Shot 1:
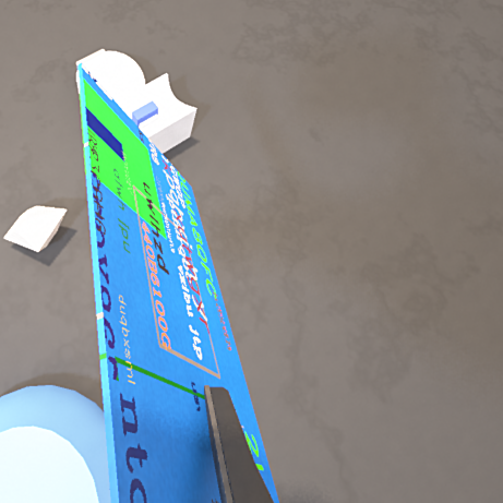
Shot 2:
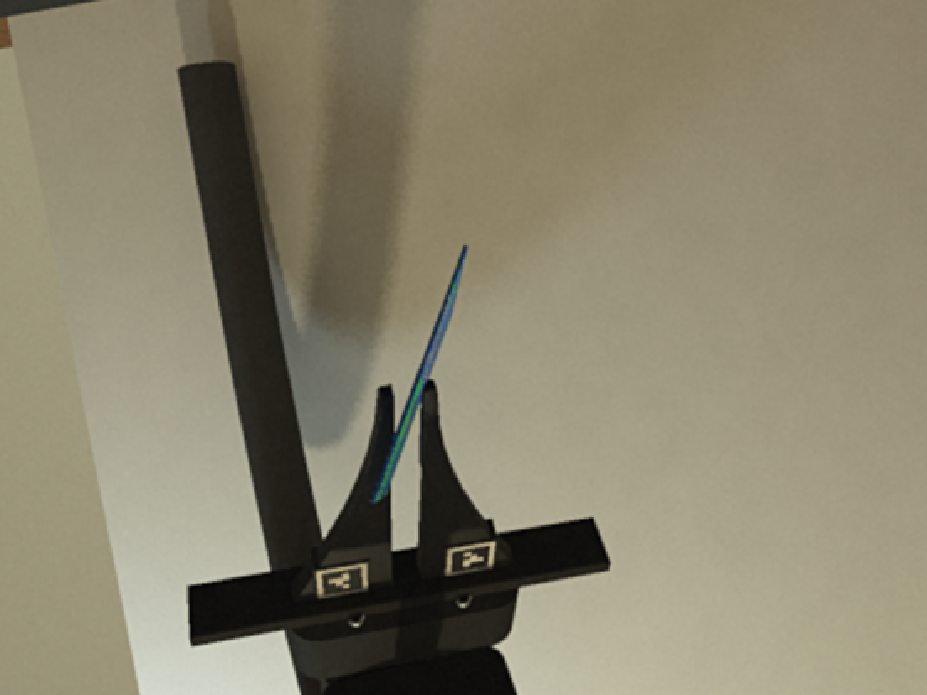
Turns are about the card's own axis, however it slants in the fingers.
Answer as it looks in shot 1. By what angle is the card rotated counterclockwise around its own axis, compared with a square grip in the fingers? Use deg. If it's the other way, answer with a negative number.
28
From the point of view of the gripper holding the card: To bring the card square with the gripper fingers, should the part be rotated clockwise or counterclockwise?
clockwise
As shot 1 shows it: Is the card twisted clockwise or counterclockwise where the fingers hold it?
counterclockwise
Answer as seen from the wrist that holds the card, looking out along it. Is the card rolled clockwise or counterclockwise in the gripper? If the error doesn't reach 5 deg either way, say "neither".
counterclockwise
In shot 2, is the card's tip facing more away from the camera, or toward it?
toward
